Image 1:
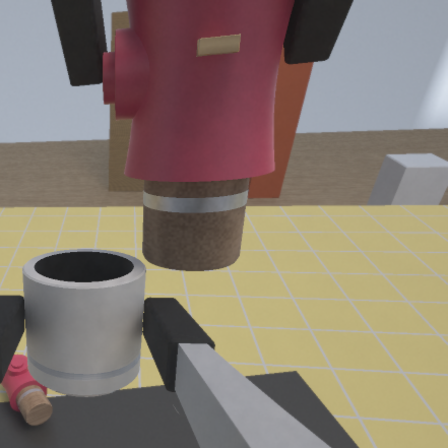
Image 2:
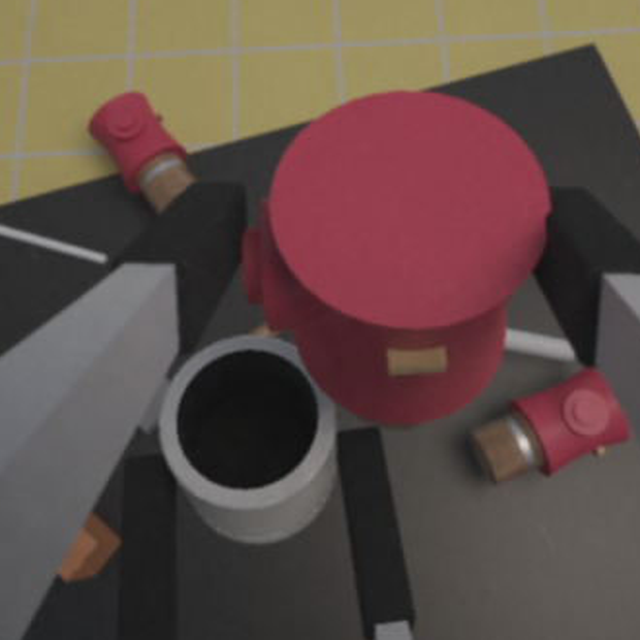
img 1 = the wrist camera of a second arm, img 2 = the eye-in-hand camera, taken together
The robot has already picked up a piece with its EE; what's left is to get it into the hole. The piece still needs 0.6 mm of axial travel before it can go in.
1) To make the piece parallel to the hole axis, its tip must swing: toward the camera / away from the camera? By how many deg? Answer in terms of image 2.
toward, 2°
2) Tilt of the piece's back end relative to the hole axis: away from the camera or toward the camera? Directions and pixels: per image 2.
toward
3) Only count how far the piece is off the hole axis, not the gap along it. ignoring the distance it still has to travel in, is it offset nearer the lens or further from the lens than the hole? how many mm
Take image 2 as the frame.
further from the lens, 7.4 mm
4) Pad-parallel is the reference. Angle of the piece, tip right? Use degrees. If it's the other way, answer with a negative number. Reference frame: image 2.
0
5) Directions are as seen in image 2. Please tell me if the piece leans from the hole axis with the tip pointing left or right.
right
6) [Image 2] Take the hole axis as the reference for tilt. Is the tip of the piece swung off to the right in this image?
Yes.
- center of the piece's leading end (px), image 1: (189, 256)
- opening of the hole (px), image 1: (83, 265)
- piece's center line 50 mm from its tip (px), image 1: (206, 17)
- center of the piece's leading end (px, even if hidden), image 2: (394, 366)
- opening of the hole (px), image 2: (247, 416)
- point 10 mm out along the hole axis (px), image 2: (241, 395)
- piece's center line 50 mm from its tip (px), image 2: (406, 222)
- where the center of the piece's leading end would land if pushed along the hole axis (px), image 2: (394, 368)
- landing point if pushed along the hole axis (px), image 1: (188, 258)
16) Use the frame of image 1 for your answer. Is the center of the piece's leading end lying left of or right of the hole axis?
right
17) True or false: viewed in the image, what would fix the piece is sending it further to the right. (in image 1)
False
